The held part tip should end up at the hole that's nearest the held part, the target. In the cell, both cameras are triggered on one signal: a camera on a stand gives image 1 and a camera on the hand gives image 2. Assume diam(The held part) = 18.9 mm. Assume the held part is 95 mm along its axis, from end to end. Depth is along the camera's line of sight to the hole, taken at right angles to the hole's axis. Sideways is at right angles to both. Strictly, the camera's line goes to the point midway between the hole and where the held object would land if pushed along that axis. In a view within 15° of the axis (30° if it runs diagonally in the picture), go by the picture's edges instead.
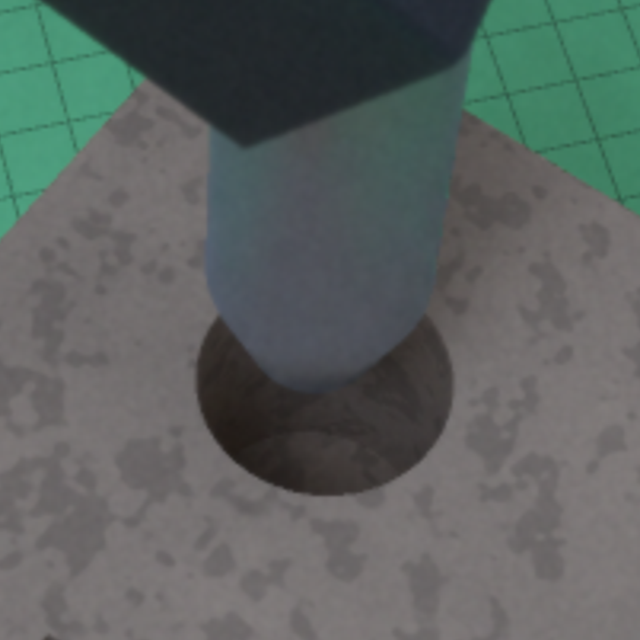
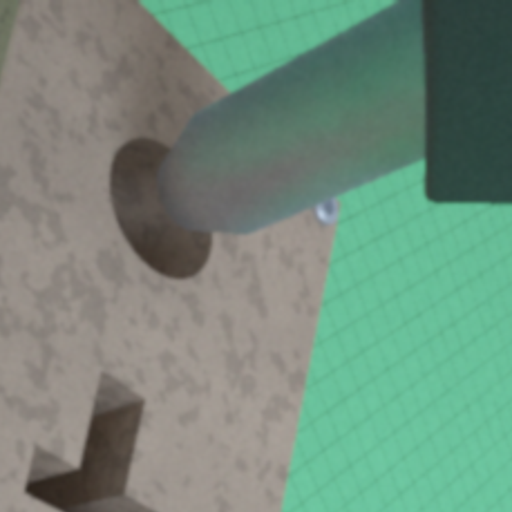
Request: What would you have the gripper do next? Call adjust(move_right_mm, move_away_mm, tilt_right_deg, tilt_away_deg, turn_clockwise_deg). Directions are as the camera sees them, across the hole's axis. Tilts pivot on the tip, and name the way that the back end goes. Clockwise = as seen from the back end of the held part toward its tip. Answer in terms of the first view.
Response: adjust(1.3, -0.3, 0, 0, 0)
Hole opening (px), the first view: (324, 379)
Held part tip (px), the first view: (313, 336)
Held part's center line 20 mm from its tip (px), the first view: (325, 209)
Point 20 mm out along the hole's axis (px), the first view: (337, 260)
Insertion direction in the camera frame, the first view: [-0.02, 0.45, 0.89]
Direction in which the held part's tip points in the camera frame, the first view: [-0.02, 0.45, 0.89]
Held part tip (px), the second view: (182, 194)
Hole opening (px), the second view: (163, 209)
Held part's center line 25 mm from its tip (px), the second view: (288, 143)
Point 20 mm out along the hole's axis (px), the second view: (242, 172)
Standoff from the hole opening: 7 mm
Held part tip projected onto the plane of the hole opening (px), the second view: (157, 207)
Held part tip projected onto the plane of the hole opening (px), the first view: (310, 375)
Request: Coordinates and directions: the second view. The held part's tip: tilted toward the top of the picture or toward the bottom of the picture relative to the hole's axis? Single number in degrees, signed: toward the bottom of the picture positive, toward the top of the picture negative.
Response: 0
